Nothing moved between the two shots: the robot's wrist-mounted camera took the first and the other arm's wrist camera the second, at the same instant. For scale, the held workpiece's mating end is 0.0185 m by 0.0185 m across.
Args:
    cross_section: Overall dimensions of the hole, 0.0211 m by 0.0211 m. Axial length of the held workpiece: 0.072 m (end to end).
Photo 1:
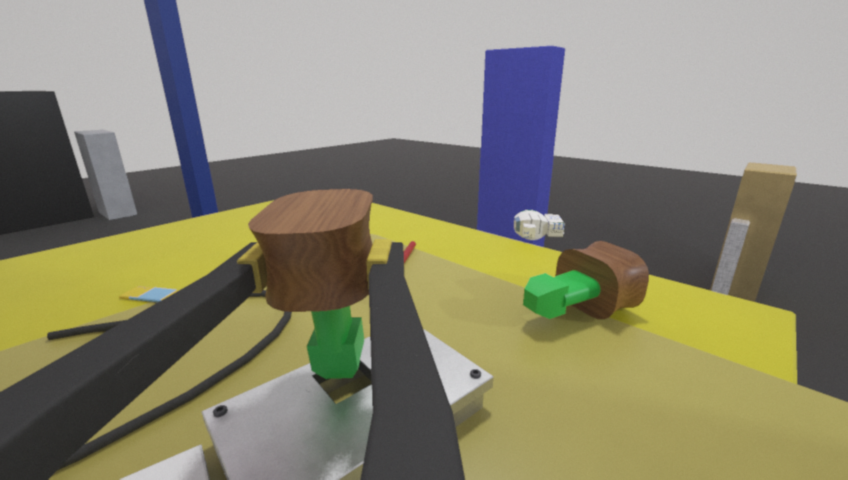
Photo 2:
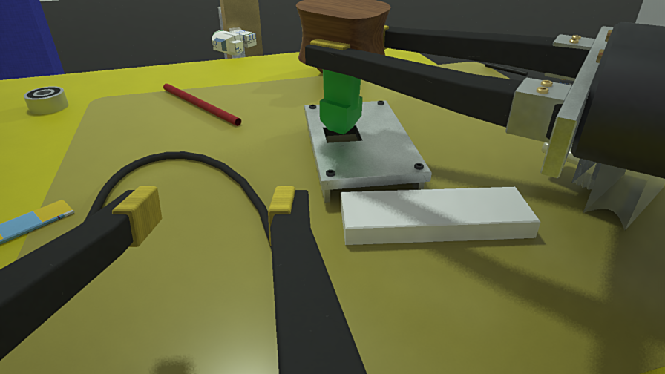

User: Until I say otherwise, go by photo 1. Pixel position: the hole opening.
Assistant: (346, 377)
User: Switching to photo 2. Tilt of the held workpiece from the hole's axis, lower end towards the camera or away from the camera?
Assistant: Away
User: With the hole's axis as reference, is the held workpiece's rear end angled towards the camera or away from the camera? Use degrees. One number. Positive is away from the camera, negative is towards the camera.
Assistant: -3
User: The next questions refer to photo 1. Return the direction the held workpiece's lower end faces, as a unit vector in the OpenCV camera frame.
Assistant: [0.04, 0.92, 0.39]
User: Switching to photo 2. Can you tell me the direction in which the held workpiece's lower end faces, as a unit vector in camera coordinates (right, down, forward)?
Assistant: [-0.01, 0.80, 0.59]
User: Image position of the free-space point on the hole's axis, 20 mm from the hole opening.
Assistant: (342, 103)
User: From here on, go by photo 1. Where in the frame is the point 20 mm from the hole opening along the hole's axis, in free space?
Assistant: (342, 338)
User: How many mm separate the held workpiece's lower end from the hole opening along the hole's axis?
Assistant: 4.3 mm
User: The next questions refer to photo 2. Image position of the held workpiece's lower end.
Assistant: (340, 128)
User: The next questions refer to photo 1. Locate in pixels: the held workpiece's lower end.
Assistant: (341, 369)
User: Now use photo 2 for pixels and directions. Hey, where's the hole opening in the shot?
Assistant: (342, 133)
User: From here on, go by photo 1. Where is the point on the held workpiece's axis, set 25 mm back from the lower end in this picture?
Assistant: (333, 319)
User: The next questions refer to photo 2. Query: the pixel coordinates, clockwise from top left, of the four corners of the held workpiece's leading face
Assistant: (328, 129), (337, 122), (352, 127), (343, 134)
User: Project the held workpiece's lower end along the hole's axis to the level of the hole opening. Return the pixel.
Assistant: (340, 134)
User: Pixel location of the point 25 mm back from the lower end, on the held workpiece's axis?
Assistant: (341, 90)
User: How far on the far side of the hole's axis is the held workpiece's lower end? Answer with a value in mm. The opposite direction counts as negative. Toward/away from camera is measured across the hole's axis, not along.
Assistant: -1.4
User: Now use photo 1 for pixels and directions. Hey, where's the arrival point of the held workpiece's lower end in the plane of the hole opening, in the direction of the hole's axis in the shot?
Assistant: (342, 377)
